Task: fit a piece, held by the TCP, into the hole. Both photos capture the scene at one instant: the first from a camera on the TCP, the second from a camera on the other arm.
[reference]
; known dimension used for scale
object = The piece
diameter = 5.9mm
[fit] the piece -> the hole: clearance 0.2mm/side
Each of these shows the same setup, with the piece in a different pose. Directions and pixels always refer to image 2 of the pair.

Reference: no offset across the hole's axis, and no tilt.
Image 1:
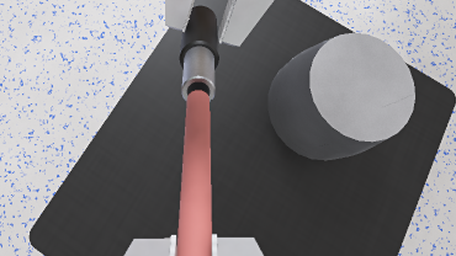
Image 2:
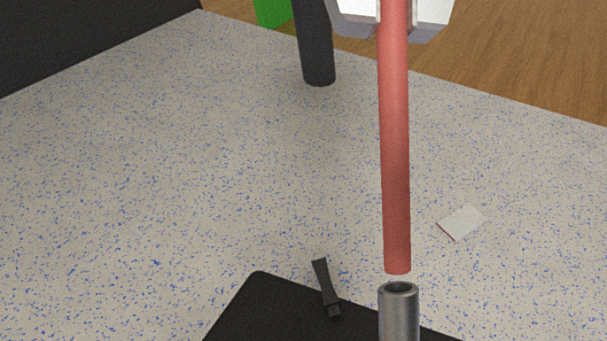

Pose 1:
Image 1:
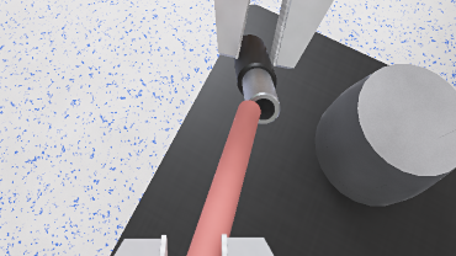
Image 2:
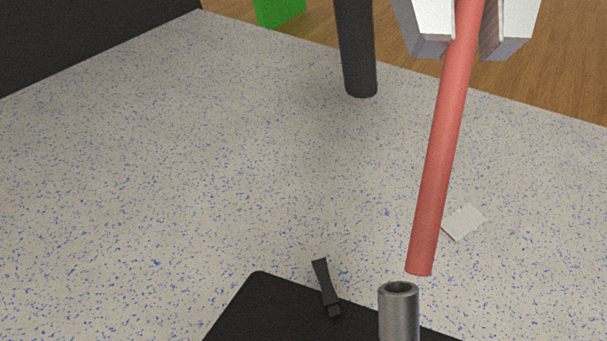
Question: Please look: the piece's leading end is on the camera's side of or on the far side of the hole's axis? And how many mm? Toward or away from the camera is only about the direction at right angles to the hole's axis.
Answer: 0.7 mm to the camera's side
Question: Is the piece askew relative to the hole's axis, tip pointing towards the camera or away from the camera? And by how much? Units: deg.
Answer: 7° towards
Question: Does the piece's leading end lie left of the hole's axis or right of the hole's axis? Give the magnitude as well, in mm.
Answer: 4.2 mm right
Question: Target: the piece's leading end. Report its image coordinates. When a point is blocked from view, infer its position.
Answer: (417, 273)
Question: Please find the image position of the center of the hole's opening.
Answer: (398, 287)

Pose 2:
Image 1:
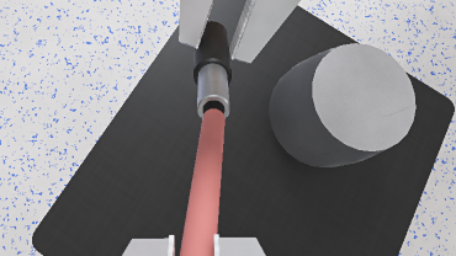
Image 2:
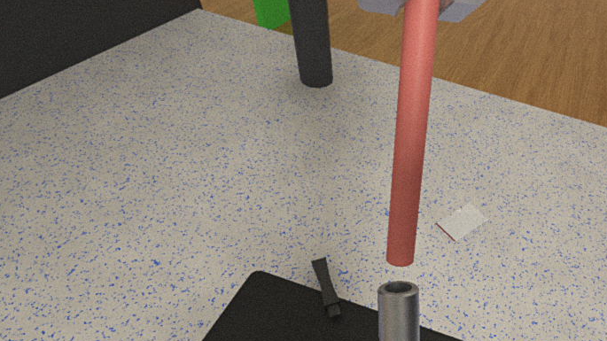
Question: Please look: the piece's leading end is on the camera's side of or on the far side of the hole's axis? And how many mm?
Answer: 1.3 mm to the camera's side
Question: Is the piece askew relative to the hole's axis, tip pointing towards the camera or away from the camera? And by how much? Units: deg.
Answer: 5° away
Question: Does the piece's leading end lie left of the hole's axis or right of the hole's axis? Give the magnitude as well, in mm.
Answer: 0.4 mm right
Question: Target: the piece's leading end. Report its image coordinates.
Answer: (399, 261)
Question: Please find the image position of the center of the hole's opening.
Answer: (398, 287)

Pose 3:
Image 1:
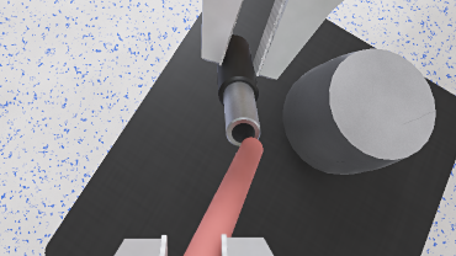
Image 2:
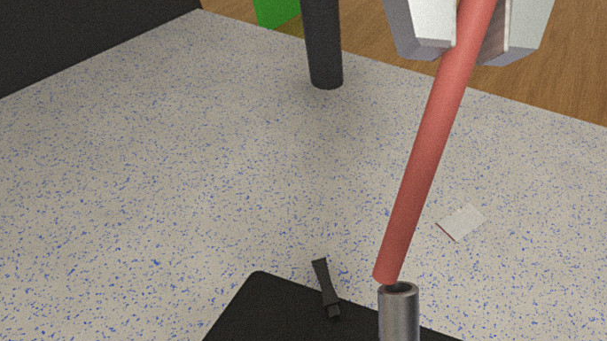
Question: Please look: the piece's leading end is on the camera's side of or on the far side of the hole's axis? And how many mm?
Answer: 3.2 mm to the far side
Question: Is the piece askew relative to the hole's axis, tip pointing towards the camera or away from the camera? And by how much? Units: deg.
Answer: 12° away
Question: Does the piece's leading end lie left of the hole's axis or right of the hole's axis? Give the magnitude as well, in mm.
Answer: 3.1 mm left
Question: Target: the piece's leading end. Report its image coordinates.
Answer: (384, 278)
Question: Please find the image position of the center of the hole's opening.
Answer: (398, 287)

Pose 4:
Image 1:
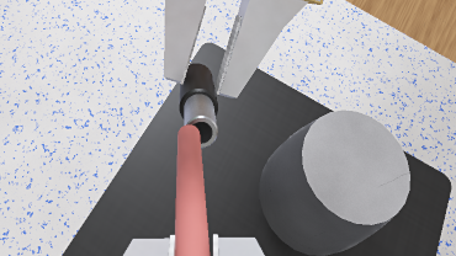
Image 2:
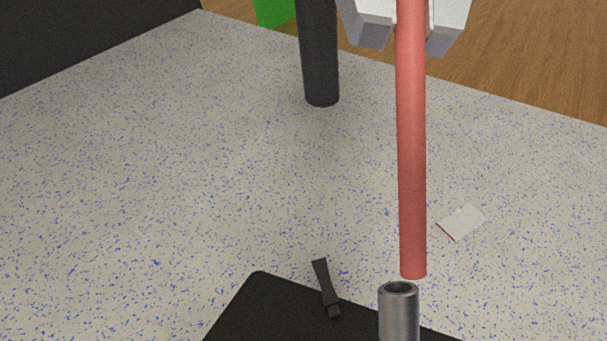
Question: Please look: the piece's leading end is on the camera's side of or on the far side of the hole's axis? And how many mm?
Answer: 0.4 mm to the far side
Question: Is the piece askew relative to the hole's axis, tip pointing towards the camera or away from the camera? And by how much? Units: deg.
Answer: 0°
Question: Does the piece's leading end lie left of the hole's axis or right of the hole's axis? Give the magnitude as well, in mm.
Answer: 3.4 mm right
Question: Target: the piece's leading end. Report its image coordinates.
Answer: (413, 275)
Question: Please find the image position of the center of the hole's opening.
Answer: (398, 287)
